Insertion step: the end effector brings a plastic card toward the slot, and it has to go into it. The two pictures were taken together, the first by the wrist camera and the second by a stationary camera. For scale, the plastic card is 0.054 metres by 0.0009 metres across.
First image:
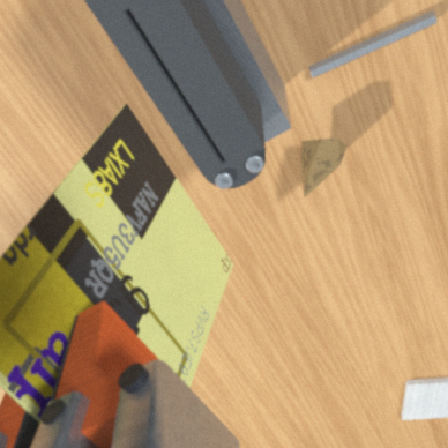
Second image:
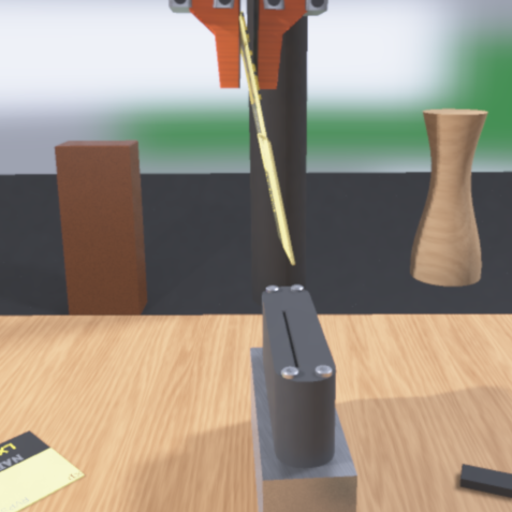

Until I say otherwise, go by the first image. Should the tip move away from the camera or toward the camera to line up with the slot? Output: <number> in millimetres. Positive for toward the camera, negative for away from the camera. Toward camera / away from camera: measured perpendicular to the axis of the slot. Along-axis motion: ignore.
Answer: 9.8
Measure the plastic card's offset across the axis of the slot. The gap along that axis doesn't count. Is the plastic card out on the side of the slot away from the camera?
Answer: Yes
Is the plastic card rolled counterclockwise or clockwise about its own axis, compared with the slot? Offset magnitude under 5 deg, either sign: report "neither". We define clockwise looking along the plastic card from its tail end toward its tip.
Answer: neither
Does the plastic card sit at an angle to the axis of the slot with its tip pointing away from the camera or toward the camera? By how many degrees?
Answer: toward, 3 deg
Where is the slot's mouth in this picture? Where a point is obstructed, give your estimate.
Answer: (179, 92)
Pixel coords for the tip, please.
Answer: (183, 190)
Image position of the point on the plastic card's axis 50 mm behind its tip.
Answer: (122, 306)
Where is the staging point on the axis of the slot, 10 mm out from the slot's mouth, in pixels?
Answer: (177, 106)
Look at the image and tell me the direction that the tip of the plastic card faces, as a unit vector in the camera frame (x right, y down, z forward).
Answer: [0.22, -0.68, 0.70]
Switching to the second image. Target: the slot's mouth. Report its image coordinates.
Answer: (290, 335)
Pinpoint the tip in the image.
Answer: (286, 249)
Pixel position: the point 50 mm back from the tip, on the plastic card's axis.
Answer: (259, 121)
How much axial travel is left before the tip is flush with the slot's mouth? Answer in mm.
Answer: 41.3 mm
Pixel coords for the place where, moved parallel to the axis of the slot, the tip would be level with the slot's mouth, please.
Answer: (286, 347)
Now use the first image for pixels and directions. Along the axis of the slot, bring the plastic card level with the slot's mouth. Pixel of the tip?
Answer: (190, 125)
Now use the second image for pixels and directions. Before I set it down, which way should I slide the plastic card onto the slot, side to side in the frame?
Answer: Right
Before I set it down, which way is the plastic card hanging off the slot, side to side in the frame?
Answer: Left
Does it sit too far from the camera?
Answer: No.
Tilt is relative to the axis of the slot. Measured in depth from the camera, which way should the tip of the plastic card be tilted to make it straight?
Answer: Away from the camera
